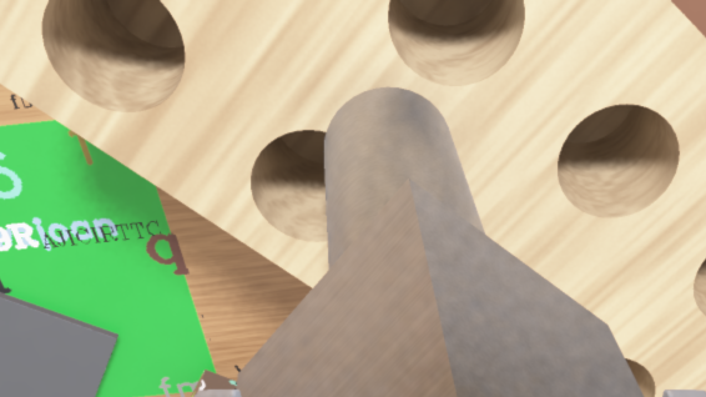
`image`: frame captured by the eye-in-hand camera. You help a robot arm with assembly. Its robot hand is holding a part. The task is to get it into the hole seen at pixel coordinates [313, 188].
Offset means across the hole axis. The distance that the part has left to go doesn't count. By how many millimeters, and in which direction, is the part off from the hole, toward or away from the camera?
13.1 mm toward the camera

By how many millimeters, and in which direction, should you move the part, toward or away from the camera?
13.1 mm away from the camera

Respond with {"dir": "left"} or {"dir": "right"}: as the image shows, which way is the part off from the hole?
{"dir": "right"}

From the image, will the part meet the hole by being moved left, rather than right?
Yes

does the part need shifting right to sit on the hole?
no

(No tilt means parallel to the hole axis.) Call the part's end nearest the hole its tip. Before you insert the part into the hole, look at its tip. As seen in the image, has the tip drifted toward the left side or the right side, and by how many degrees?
The left side, 4.6 degrees
